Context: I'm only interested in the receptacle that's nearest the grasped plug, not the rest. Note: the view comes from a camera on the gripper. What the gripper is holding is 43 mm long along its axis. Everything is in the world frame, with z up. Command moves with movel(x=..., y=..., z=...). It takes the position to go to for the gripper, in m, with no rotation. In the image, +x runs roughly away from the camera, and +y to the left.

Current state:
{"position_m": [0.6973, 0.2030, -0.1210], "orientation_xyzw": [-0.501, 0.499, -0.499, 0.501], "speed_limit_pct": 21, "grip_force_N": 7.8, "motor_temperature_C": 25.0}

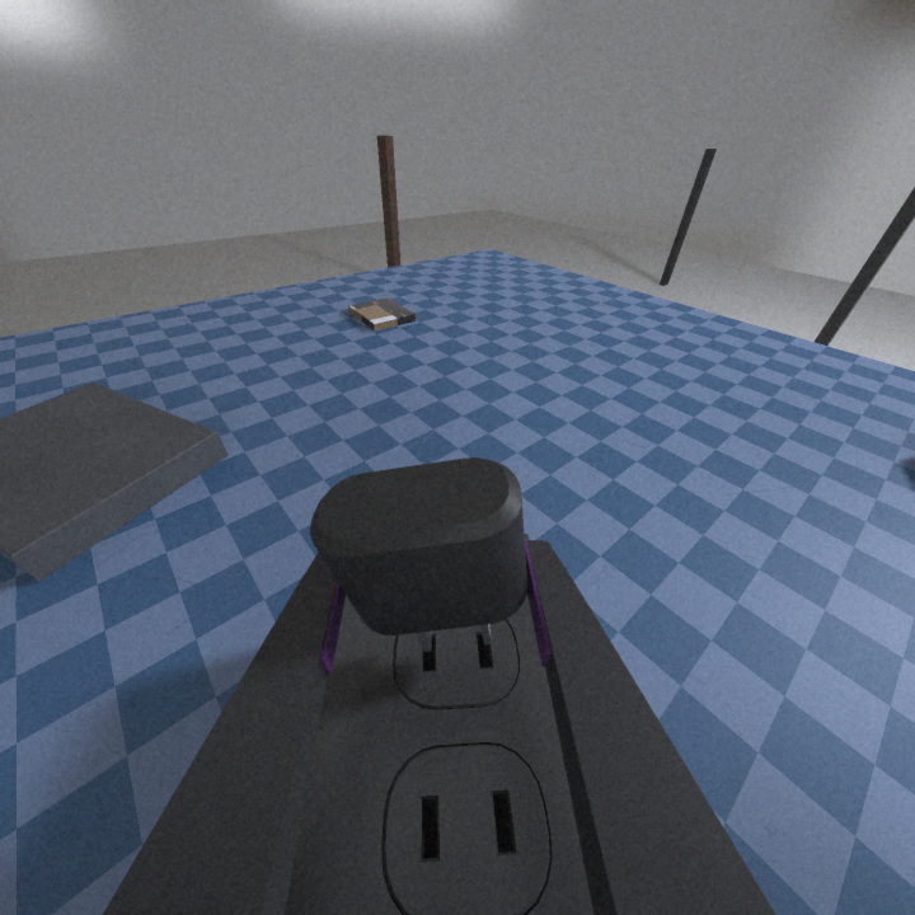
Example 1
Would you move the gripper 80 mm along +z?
movel(x=0.6973, y=0.2030, z=-0.0410)

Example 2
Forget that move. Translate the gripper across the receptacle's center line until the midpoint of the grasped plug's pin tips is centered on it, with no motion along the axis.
movel(x=0.6972, y=0.2031, z=-0.1210)
